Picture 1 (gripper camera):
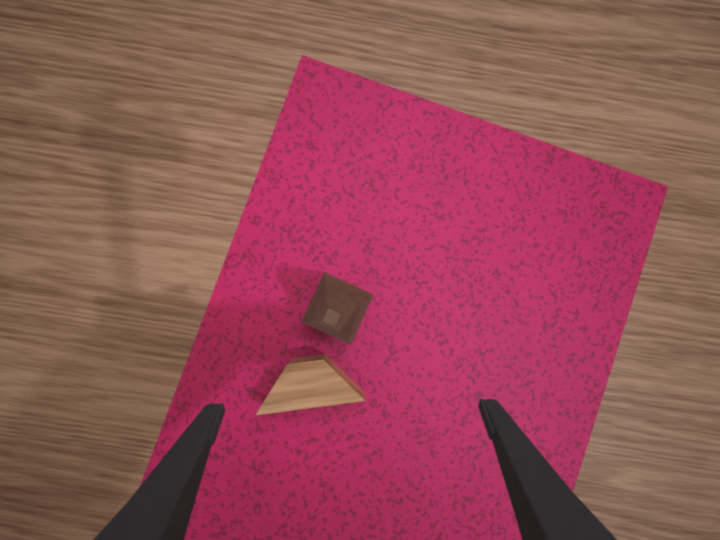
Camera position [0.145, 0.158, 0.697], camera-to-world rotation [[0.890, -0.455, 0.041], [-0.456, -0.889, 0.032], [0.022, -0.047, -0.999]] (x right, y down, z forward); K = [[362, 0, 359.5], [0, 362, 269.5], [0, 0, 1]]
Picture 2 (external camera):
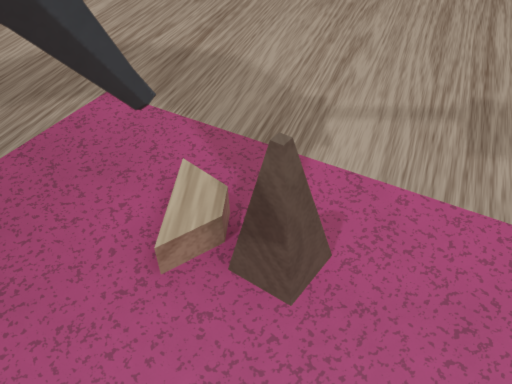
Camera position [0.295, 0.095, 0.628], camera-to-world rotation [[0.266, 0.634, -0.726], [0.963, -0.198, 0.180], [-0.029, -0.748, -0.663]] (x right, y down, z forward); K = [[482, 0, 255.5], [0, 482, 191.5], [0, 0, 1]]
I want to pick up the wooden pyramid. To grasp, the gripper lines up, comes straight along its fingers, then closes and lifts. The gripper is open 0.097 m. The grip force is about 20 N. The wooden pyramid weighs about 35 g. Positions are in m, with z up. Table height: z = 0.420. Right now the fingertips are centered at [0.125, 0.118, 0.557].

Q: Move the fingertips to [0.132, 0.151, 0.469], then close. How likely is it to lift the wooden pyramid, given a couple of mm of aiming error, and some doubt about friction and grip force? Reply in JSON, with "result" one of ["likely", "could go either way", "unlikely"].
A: {"result": "likely"}

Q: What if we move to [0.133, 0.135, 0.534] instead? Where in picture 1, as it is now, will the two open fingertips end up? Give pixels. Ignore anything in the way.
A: [242, 347] and [459, 344]

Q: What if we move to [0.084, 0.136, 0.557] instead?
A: [102, 414] and [360, 410]

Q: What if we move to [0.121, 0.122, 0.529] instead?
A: [233, 382] and [446, 379]

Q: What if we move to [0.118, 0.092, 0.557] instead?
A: [237, 477] and [493, 471]
